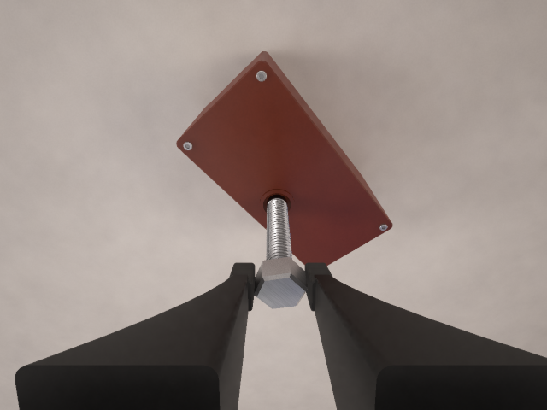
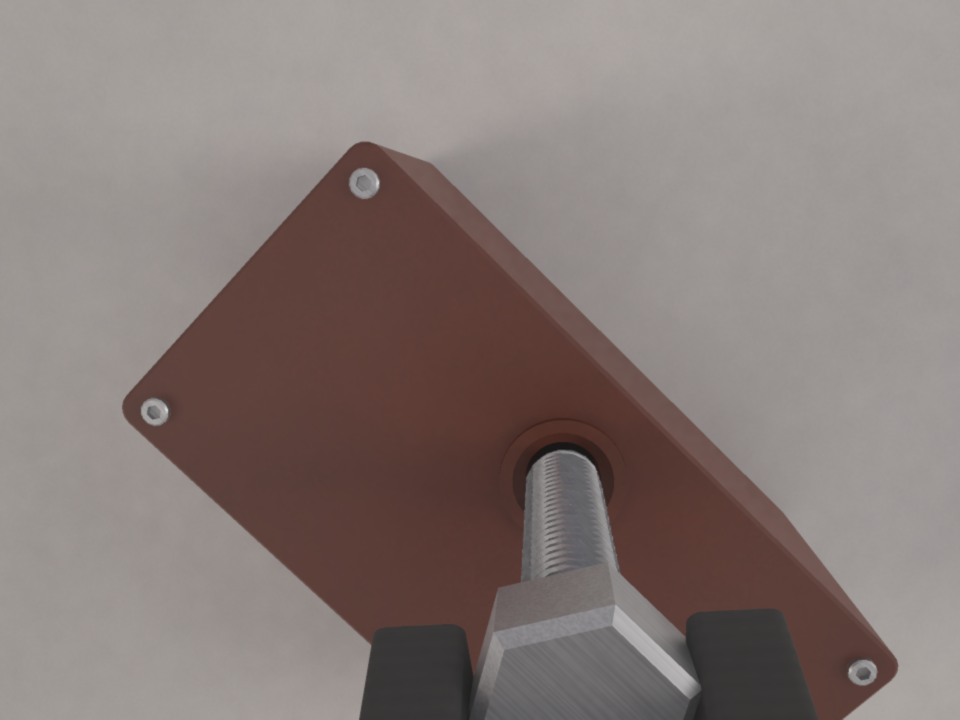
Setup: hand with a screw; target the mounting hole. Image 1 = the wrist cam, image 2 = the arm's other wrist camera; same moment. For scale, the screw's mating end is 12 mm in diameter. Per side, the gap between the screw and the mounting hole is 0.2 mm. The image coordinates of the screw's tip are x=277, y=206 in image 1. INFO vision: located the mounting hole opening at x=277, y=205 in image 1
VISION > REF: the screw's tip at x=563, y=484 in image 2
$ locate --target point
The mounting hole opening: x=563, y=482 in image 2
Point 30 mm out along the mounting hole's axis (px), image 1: x=278, y=237
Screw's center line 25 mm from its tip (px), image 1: x=278, y=233
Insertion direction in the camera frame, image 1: [0.00, -0.52, 0.85]
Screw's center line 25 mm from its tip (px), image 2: x=568, y=546
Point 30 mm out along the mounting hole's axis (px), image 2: x=568, y=558
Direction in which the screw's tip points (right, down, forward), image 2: [0.06, -0.19, 0.98]
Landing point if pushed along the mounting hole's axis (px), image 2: x=563, y=482
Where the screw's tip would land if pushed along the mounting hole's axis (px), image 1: x=277, y=205
